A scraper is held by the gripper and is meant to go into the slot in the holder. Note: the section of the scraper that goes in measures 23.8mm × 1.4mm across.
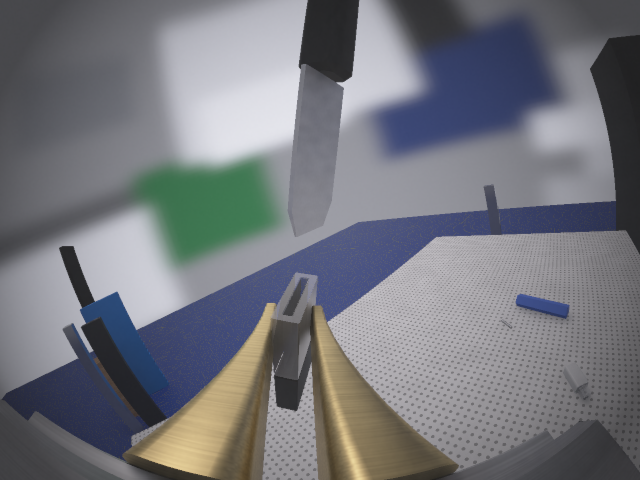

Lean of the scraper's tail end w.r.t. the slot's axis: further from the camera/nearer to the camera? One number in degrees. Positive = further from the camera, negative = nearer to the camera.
+1

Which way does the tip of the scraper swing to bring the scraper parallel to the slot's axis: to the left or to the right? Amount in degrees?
2° right

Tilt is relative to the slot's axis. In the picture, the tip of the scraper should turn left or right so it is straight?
right

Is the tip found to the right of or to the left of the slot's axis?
right

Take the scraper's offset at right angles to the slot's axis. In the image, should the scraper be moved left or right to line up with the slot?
Left

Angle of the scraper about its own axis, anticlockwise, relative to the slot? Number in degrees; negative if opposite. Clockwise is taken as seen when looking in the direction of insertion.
-18

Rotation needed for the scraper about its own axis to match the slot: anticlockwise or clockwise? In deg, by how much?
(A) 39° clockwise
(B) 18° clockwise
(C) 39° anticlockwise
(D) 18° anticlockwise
D

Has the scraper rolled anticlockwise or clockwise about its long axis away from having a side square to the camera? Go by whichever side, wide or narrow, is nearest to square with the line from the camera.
clockwise

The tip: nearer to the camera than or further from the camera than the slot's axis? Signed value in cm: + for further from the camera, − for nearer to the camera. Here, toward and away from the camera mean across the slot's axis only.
-0.38

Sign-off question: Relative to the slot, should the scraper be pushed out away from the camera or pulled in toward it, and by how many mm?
Out away from the camera, 3.8 mm
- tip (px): (310, 230)
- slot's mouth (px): (297, 294)
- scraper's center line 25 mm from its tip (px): (318, 148)
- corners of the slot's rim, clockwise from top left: (301, 277), (308, 278), (291, 315), (282, 314)
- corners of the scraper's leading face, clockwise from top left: (294, 236), (321, 225), (323, 225), (296, 237)
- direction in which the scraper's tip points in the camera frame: [-0.10, 0.94, 0.33]
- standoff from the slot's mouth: 2.58 cm
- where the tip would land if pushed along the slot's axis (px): (306, 300)
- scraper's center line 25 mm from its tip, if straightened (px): (315, 148)
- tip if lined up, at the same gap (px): (299, 226)
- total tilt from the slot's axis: 2°
